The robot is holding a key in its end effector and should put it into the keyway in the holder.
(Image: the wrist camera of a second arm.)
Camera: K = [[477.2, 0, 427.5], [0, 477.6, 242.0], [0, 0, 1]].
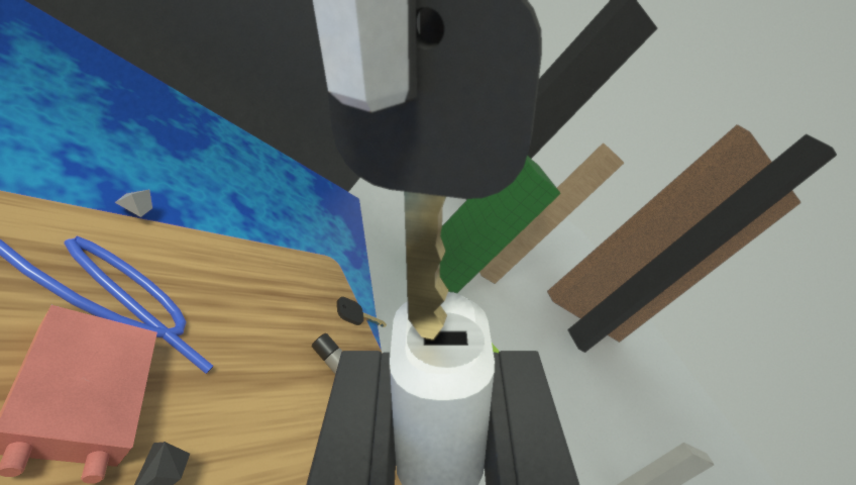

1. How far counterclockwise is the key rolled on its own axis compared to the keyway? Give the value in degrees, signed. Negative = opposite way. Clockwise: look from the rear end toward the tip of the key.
-15
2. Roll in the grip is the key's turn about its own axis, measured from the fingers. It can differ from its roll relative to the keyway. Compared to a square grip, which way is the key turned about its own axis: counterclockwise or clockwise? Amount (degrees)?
Counterclockwise, 26°
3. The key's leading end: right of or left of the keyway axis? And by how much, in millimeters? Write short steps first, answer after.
Tip at (429, 332), keyway at (445, 338)
Gap along the axis ≈ 1.2 mm
Pushed straight in, it lands at (429, 338)
Its miss has a component of 16.1 px left
Scale that way ≈ 6.45 px/mm
Offset = 16.1 / 6.45 = 2.5 mm
Answer: Left, 2.5 mm
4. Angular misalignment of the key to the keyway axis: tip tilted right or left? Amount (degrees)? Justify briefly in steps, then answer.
Tip at (429, 332)
30 mm back along its center line: (429, 146)
If it were straight, that would be at (429, 146)
The difference has a component of 0.0 px left
At about 8.31 px/mm, that's 0.0 / 8.31 = 0.0 mm
Its rear end leans asin(0.0 / 30) = 0° that way
Answer: 0°
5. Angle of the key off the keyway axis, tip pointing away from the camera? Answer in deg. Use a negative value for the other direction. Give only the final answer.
0
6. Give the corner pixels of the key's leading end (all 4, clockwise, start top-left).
(425, 325), (437, 328), (433, 339), (421, 336)
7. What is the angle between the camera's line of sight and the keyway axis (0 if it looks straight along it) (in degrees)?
46°
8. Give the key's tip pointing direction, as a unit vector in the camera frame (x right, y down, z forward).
[0.00, 0.85, 0.53]
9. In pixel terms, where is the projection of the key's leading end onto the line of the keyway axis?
(445, 332)
